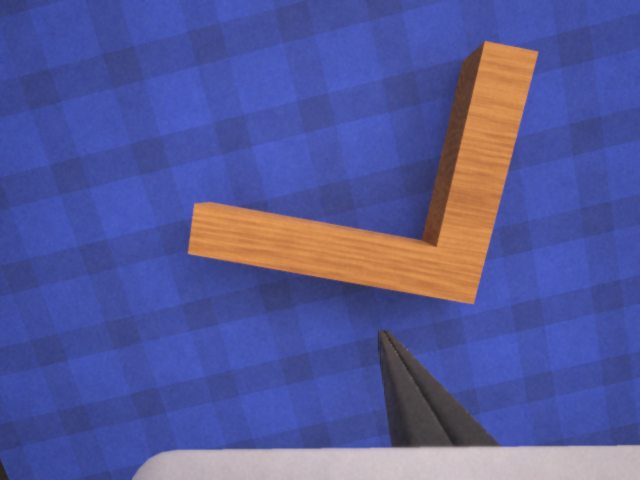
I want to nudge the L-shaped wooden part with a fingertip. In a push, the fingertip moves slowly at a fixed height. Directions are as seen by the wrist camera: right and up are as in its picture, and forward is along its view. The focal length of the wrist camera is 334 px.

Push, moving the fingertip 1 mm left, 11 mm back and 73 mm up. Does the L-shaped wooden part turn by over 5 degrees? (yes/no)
no

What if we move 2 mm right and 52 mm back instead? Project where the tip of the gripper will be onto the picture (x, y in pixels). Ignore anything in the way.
[416, 381]
